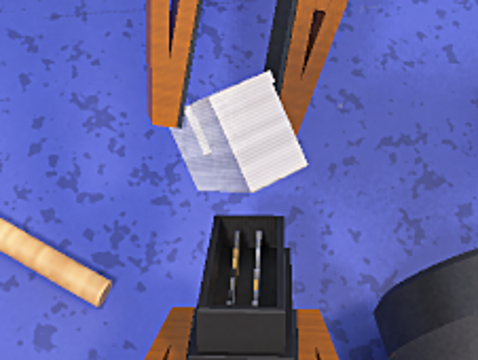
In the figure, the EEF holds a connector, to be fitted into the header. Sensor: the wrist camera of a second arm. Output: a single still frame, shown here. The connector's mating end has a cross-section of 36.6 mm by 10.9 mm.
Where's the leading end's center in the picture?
x=247, y=180
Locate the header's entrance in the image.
x=245, y=256
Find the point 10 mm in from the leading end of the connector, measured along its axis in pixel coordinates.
x=225, y=130
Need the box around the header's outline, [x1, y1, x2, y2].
[205, 216, 277, 306]
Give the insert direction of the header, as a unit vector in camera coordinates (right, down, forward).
[-0.01, 0.94, 0.35]
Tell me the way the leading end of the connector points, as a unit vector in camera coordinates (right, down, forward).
[0.40, 0.90, 0.14]
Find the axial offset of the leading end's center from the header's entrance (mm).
11.2
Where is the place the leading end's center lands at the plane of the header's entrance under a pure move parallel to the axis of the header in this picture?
x=247, y=235
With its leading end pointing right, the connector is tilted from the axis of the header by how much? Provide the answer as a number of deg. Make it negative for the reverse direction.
24
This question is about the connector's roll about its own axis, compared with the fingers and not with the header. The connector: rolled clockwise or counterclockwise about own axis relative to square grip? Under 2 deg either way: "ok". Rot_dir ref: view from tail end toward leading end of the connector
counterclockwise
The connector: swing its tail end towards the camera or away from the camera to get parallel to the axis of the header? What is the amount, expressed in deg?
13 deg towards
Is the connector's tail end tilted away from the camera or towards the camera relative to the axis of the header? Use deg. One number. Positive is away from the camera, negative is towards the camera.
13
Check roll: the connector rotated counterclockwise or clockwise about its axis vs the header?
counterclockwise
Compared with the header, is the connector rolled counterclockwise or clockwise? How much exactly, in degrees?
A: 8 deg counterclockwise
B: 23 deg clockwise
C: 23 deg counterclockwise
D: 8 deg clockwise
C
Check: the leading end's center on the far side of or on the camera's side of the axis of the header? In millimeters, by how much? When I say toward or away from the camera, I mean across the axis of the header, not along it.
9.5 mm to the far side
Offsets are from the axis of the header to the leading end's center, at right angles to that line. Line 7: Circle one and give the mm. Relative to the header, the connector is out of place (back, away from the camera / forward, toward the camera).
Back, away from the camera, 9.5 mm
